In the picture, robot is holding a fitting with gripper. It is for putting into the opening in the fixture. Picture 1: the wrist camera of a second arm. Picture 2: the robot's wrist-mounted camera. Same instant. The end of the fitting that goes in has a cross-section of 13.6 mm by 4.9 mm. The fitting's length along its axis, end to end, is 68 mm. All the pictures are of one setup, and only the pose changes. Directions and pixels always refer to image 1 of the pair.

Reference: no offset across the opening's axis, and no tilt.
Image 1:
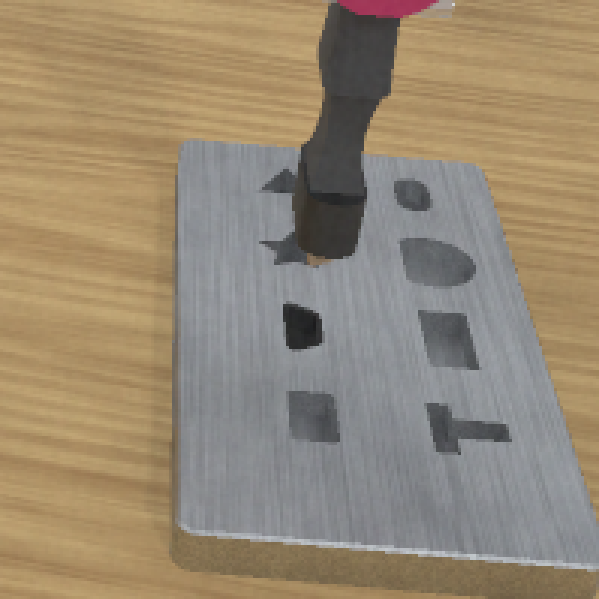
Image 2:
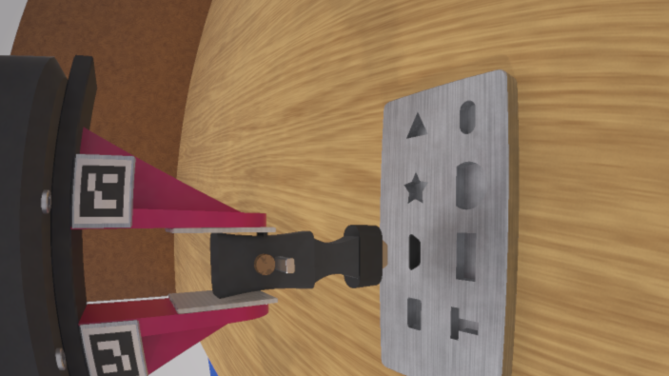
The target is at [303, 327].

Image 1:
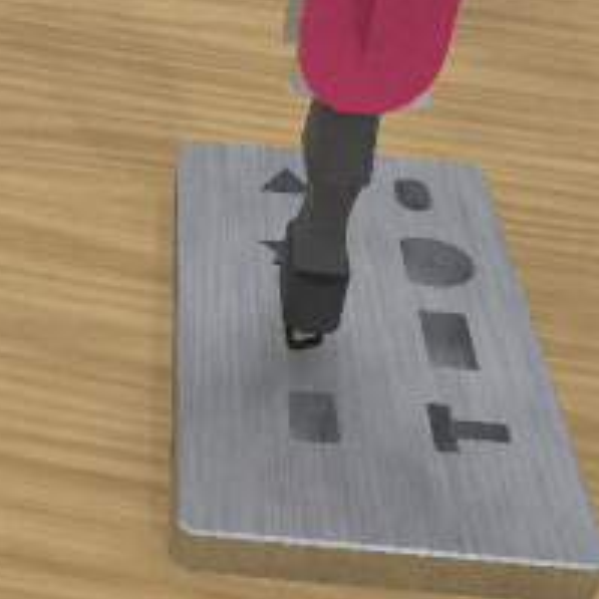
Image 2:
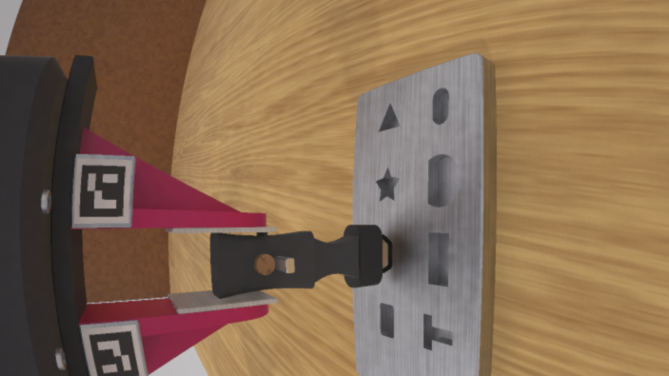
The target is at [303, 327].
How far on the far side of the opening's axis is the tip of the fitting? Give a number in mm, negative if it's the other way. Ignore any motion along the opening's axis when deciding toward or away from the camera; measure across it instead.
0.1

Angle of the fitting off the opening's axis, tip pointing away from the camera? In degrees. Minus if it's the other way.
0

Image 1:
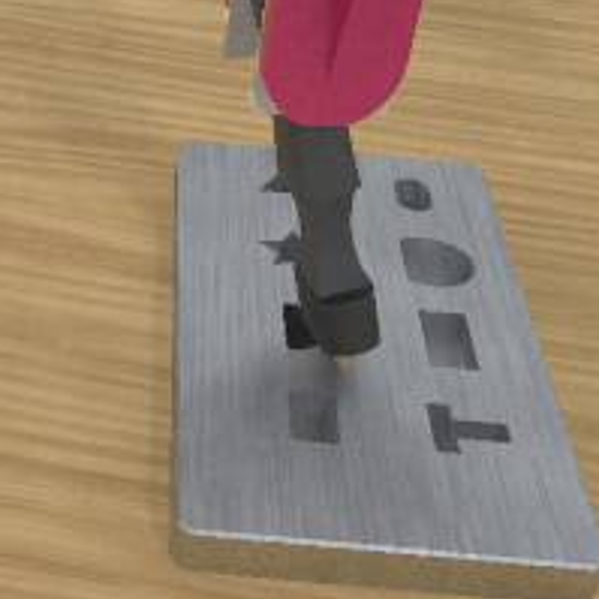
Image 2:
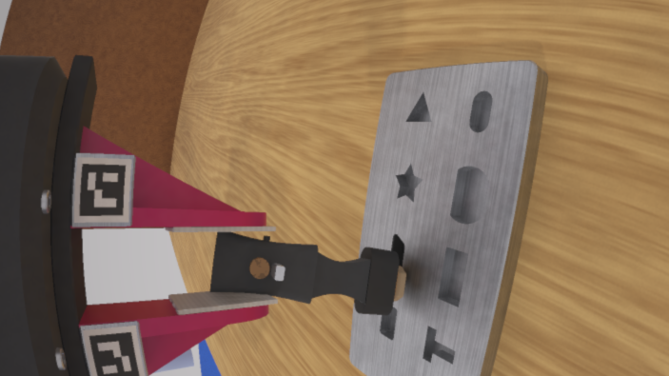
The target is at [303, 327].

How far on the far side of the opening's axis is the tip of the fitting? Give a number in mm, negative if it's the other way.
-8.0

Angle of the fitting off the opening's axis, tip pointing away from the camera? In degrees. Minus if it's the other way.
-4
